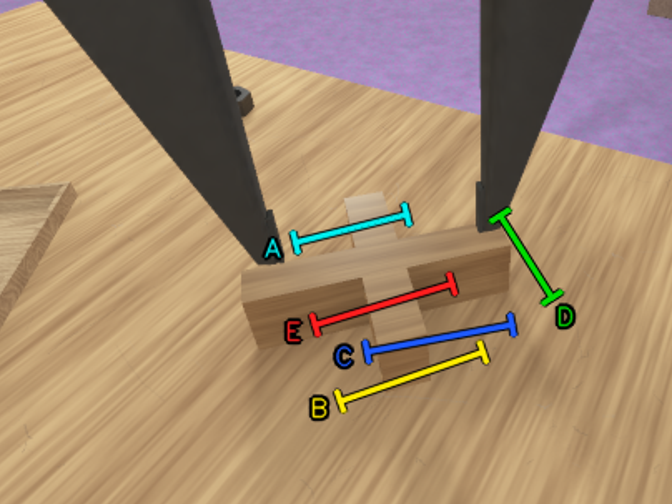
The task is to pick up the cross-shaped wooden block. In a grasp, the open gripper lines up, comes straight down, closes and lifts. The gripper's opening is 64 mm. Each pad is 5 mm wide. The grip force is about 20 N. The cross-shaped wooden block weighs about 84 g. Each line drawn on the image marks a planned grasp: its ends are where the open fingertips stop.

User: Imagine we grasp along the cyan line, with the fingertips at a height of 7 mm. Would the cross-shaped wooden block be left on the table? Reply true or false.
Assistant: true
